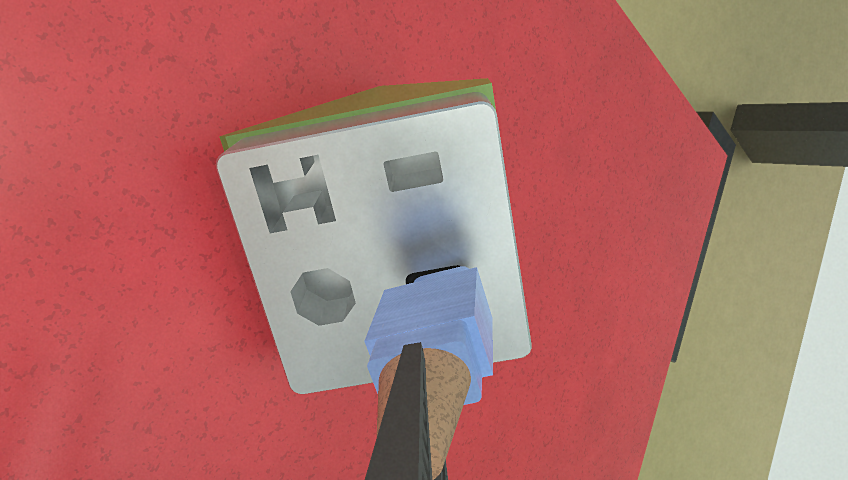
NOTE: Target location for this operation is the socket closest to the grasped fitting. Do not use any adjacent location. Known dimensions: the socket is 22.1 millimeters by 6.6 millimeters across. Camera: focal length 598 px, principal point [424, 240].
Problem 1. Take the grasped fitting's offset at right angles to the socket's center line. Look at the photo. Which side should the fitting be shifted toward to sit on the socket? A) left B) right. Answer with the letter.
A

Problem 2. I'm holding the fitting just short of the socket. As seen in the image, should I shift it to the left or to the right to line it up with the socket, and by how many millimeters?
To the left, 2.5 mm

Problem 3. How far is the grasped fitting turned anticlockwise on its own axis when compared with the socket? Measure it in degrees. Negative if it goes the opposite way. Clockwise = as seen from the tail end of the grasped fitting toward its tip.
6.4

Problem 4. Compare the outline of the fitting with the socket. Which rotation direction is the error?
Counterclockwise

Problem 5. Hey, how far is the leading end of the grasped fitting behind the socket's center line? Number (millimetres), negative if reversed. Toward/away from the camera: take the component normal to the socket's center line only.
-0.6

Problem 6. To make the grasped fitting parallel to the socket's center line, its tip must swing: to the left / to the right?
left

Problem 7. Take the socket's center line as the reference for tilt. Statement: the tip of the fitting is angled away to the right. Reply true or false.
true

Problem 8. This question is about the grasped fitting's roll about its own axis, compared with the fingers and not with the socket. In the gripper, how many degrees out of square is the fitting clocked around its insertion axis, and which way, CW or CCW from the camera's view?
6.5° CCW

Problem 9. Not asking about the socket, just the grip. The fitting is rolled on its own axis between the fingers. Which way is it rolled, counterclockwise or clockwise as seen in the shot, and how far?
Counterclockwise, 6.5°

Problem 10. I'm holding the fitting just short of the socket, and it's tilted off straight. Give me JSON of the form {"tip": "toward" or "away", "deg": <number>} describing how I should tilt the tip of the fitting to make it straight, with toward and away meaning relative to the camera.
{"tip": "toward", "deg": 1.5}

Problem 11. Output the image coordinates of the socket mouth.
[435, 277]

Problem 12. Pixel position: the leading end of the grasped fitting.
[442, 278]

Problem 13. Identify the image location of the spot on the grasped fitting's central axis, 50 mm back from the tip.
[429, 353]

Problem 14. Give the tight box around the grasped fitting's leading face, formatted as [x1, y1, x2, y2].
[415, 266, 471, 290]

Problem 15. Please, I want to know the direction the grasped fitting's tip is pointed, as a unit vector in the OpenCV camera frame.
[0.10, -0.35, 0.93]

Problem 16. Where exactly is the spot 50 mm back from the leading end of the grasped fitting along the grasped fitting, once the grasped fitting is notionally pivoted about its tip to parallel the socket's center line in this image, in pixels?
[448, 357]

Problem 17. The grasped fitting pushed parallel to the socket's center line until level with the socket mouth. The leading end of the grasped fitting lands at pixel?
[442, 275]
